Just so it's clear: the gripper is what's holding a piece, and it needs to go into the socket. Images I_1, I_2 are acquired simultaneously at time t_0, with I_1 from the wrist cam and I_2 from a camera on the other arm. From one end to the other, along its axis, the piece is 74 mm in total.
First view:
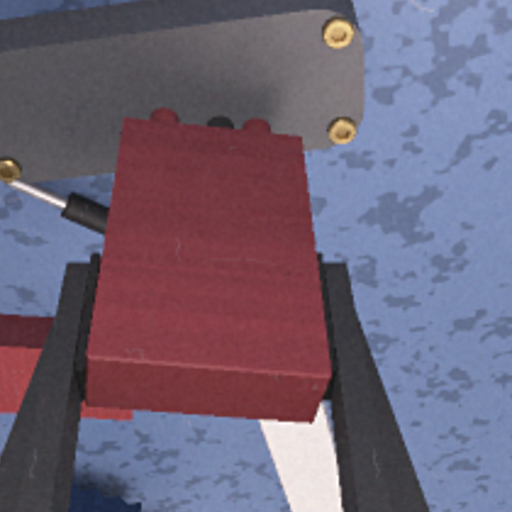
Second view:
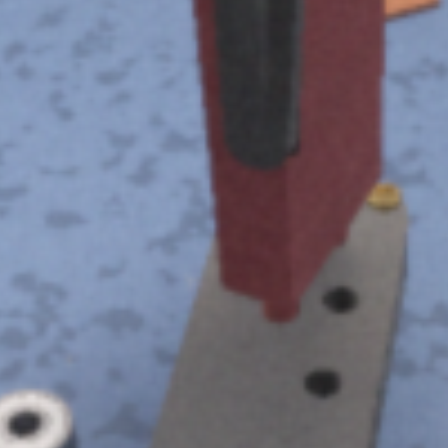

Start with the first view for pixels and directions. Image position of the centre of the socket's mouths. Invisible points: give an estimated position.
(176, 133)
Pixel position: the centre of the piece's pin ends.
(210, 123)
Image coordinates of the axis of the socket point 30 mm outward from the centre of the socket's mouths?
(170, 216)
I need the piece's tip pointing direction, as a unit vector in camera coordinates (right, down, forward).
[0.01, -0.70, 0.71]
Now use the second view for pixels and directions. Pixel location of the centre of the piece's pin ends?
(306, 275)
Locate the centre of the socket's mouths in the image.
(332, 340)
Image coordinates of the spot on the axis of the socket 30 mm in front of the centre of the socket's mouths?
(329, 212)
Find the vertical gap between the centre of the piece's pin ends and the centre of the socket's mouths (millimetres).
6.6
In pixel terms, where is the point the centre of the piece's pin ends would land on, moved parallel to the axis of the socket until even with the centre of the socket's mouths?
(307, 301)
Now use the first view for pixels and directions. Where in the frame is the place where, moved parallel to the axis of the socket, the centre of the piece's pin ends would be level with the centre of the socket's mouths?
(210, 107)
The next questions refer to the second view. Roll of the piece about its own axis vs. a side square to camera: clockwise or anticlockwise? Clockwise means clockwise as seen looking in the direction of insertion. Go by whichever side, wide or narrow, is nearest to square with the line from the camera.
Clockwise
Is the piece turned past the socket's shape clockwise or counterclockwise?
clockwise
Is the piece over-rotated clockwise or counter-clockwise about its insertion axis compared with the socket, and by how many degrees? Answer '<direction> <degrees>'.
clockwise 16
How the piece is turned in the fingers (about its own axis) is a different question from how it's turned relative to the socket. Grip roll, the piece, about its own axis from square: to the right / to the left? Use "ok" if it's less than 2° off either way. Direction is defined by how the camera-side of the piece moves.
Left
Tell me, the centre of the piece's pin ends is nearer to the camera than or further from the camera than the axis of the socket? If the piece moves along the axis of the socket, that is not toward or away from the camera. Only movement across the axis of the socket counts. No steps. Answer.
Further
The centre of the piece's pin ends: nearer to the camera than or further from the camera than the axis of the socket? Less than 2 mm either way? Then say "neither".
Further
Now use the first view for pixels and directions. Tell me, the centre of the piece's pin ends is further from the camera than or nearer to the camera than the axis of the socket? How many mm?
7.9 mm nearer
